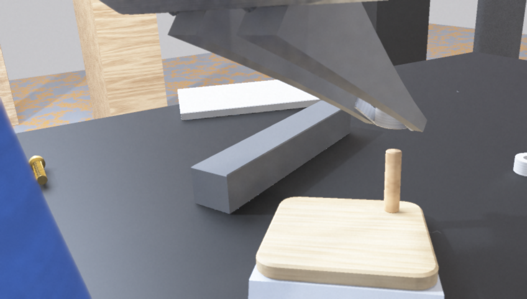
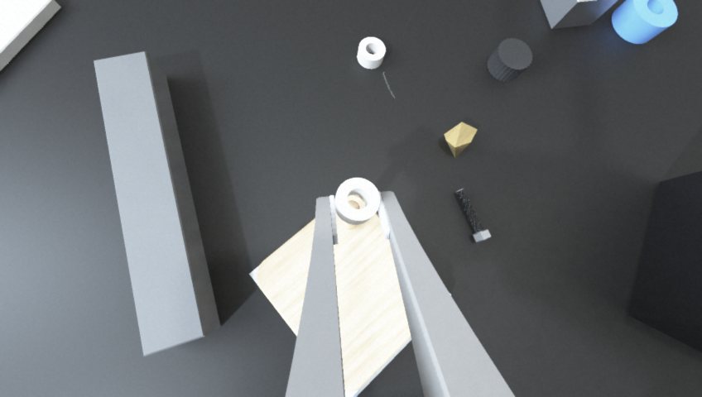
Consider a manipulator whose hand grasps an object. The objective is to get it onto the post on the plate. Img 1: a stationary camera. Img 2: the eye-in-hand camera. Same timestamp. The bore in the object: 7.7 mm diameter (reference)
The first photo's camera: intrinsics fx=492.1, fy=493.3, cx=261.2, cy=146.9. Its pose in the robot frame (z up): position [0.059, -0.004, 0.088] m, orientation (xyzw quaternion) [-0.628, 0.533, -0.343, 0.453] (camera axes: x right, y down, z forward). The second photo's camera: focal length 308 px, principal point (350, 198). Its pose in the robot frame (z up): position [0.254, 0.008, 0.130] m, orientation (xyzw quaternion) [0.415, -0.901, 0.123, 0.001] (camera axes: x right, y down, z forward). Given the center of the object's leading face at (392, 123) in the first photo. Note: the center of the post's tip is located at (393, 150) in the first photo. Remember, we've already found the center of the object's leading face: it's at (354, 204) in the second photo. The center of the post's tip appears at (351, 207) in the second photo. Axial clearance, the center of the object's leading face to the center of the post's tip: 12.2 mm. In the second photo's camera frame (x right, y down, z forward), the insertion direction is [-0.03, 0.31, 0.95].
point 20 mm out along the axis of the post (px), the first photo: (395, 104)
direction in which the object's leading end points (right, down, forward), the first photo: [-0.01, 0.94, 0.34]
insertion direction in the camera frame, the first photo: [0.03, 0.97, 0.25]
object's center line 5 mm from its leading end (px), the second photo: (356, 201)
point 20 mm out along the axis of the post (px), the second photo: (353, 191)
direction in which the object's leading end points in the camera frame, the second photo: [-0.13, 0.27, 0.95]
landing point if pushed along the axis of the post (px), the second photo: (353, 213)
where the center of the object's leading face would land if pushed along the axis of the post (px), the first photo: (391, 152)
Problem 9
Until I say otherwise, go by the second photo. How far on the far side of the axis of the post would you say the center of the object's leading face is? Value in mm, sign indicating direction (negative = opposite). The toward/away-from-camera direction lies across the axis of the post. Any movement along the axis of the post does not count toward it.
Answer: -2
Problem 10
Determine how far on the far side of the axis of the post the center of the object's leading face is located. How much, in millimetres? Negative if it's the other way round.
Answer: -2
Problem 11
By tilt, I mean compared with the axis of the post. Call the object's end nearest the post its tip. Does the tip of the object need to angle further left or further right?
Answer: Further right
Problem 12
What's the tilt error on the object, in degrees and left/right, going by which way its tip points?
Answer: 6° left
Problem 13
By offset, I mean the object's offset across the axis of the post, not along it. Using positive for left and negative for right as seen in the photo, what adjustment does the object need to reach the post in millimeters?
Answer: +1 mm
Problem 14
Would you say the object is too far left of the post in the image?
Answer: No
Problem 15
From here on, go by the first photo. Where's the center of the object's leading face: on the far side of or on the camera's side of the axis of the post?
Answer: camera's side
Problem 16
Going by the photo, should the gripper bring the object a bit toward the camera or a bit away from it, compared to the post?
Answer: A bit away from the camera, 2 mm.
